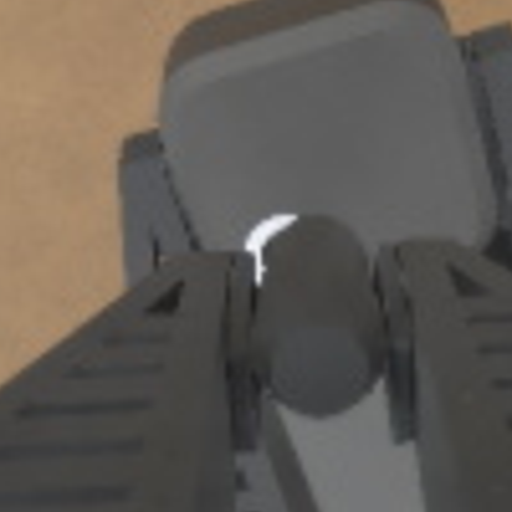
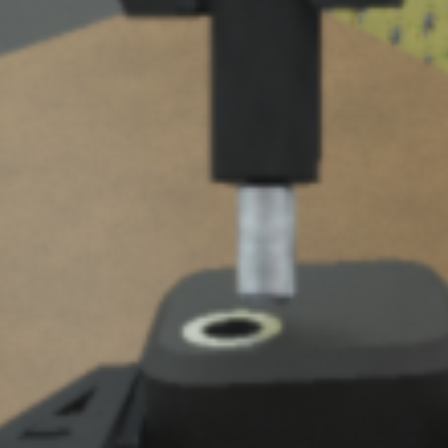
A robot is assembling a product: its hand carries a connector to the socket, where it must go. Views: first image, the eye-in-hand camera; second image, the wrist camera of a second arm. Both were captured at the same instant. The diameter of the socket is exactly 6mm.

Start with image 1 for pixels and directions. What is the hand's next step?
Tilt the connector's tail end 18° further from the camera, pivoting on its tip. Shift the connector 2.9 mm to the left and 1.5 mm further from the camera. Then push it straight in.
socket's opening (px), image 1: (288,254)
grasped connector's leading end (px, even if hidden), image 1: (315,249)
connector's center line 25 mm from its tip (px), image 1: (317,294)
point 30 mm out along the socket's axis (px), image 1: (294,408)
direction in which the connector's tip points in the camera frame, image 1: [0.00, -0.27, 0.96]
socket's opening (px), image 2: (231,328)
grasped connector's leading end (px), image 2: (264,302)
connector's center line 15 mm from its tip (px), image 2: (265,135)
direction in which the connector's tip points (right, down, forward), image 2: [-0.01, 0.98, 0.18]
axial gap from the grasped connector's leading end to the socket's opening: 2.1 mm
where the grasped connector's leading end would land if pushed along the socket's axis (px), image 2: (266,324)
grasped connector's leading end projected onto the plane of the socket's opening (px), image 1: (314,240)
